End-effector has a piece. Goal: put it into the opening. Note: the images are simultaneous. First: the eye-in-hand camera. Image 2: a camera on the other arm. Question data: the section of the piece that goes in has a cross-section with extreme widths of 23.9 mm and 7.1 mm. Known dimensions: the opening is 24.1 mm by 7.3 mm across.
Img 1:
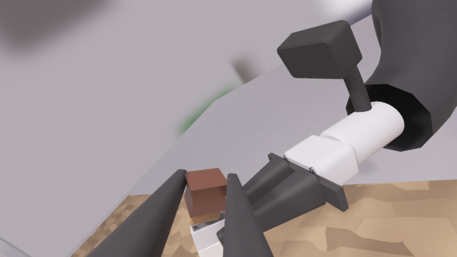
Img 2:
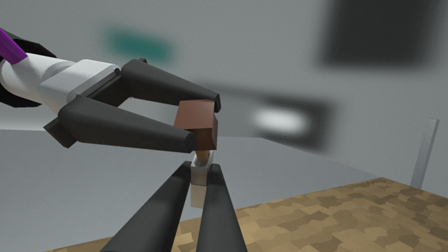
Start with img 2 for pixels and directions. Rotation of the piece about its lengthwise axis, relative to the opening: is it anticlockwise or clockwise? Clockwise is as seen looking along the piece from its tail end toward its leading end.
Anticlockwise
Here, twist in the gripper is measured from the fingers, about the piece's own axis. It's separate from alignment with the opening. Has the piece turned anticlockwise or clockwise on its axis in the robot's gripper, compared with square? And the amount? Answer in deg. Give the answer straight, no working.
Anticlockwise, 23 degrees
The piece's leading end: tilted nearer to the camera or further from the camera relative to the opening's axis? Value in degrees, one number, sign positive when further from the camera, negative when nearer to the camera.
17
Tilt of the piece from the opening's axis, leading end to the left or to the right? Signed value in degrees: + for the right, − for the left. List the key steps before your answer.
Leading end at [204, 148]
30 mm back along its center line: [196, 118]
If it were straight, that would be at [205, 111]
The difference has a component of 8.9 px to the left
At about 1.57 px/mm, that's 8.9 / 1.57 = 5.7 mm
Its tail end leans asin(5.7 / 30) = 11° that way, so its leading end points to the right
Final answer: 11
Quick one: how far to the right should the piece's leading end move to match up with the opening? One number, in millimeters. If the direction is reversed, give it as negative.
-0.3
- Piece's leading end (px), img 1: [203, 218]
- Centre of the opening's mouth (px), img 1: [208, 221]
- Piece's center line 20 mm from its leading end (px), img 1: [205, 196]
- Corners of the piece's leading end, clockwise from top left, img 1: [187, 219], [216, 212], [219, 218], [189, 225]
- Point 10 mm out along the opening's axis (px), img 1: [204, 210]
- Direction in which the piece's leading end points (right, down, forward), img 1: [-0.09, 0.95, 0.31]
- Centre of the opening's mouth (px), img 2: [203, 154]
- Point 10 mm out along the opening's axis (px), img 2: [203, 143]
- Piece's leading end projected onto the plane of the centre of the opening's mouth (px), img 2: [203, 152]
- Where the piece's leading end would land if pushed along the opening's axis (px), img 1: [205, 223]
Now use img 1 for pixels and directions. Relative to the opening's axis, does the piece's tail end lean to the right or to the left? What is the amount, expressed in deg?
Right, 18 degrees
